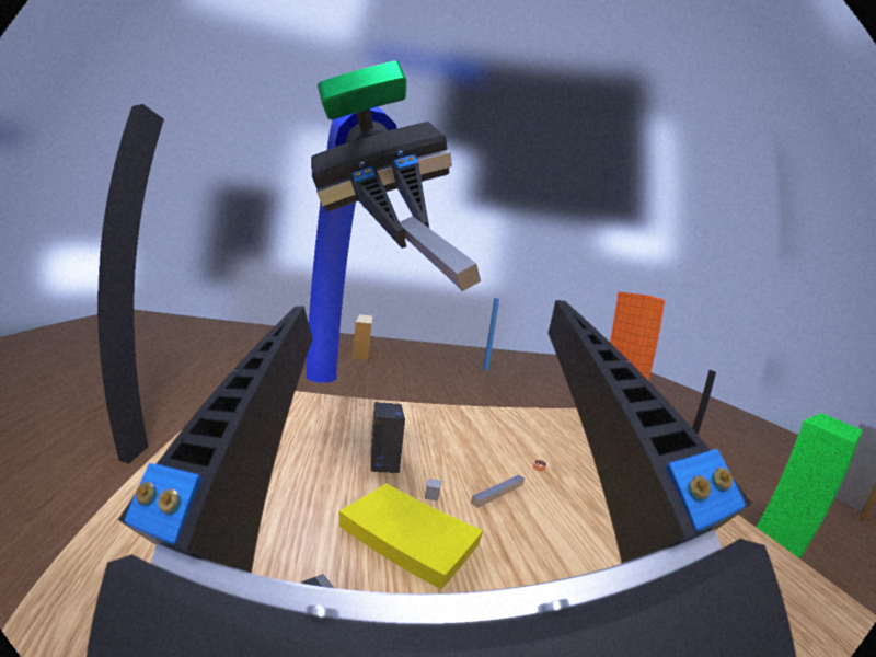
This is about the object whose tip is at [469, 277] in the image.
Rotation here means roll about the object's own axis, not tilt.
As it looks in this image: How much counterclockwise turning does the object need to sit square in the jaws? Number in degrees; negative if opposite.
-5.8
